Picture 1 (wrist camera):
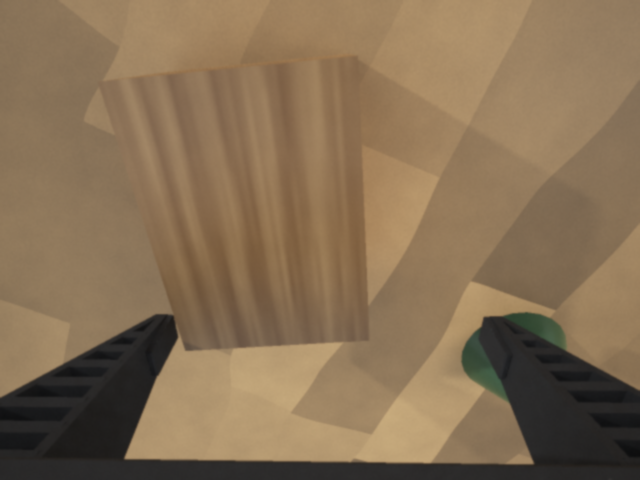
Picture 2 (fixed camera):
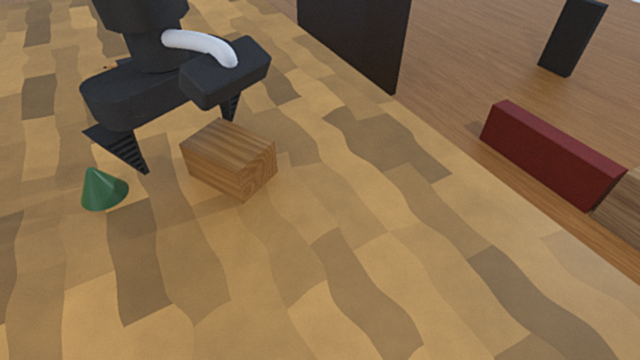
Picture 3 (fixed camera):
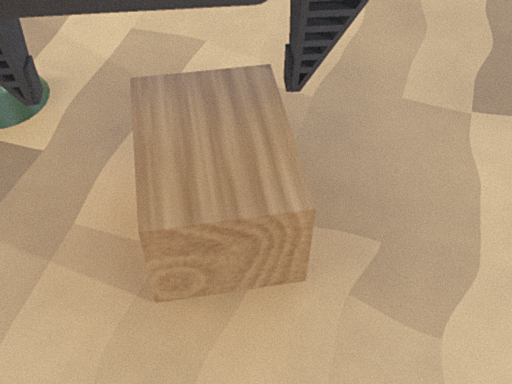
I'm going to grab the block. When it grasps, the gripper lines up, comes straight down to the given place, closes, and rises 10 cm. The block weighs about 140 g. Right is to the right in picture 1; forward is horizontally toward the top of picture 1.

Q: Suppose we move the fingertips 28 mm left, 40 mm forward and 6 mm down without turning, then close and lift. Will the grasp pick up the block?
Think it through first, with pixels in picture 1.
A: Open fingertips: (76, 214) and (409, 214)
Their height above the table: 30 mm
Way in: clear.
The fingers overlap it by 17 mm from their tips.
Width at the pads: 61 mm
Once gripped, the pads press on it head-on.
Weight: about 140 g
Center of mass: (267, 201), 2 mm horizontally from the middle of where it's gripped
The pads can hold that.
Answer: Yes

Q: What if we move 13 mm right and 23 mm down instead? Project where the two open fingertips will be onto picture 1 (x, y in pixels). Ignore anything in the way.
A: (227, 289) and (491, 291)

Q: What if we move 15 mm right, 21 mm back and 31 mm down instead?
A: (241, 319) and (480, 320)

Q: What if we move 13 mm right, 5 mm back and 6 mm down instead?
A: (217, 327) and (507, 329)

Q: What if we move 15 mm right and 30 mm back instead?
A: (227, 387) and (504, 389)
